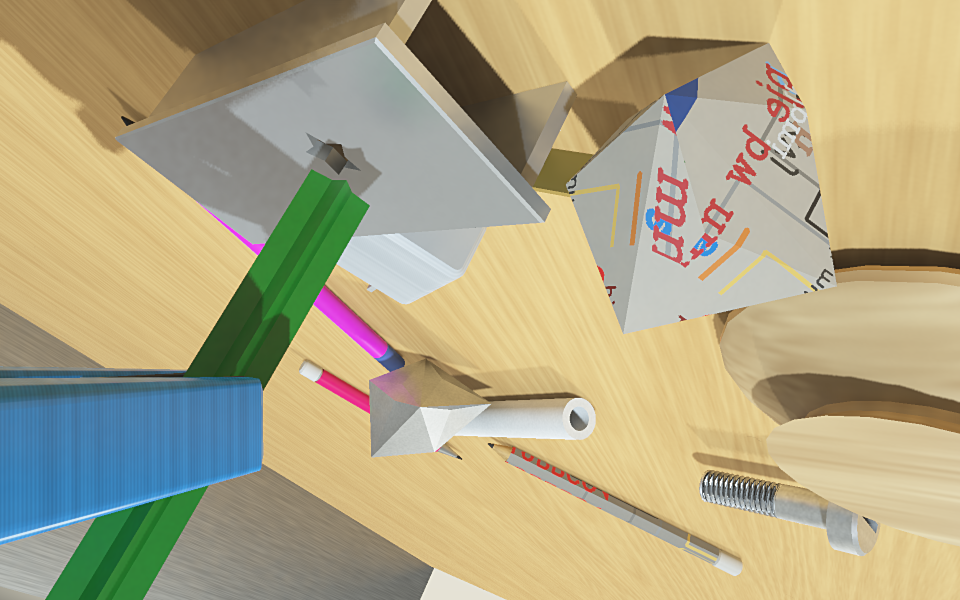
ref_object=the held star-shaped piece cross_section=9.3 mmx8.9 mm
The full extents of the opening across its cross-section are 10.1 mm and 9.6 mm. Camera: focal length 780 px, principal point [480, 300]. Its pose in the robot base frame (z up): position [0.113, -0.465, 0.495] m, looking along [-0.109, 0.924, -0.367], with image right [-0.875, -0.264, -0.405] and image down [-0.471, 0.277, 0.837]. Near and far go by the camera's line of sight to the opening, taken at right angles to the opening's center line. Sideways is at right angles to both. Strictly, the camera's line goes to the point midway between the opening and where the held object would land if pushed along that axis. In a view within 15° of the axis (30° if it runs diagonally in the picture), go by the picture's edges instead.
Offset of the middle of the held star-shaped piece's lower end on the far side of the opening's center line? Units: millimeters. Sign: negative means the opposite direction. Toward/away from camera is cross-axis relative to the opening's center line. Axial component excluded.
-9.4
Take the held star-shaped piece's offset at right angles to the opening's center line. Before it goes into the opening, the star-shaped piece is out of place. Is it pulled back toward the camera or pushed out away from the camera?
Pulled back
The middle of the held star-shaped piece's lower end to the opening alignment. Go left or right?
Left
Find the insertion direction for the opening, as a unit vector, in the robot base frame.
[0.00, 0.00, -1.00]
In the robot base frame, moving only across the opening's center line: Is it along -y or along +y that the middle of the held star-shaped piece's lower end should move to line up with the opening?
+y
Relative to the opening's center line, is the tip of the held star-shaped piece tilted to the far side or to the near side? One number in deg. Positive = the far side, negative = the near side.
-2
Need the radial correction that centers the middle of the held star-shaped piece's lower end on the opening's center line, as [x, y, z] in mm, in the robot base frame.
[4.9, 8.8, 0.0]
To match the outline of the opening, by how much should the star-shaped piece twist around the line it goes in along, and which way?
Clockwise, 5°.
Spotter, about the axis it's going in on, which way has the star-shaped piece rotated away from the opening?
Counterclockwise
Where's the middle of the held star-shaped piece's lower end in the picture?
[338, 190]
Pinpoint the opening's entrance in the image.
[330, 155]
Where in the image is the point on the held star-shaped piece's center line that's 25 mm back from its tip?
[246, 345]
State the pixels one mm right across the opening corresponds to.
6.7
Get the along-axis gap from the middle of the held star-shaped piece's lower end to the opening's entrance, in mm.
8.5
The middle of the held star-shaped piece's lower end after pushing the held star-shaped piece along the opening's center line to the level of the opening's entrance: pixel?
[366, 144]
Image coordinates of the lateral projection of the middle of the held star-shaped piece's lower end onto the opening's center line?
[303, 198]
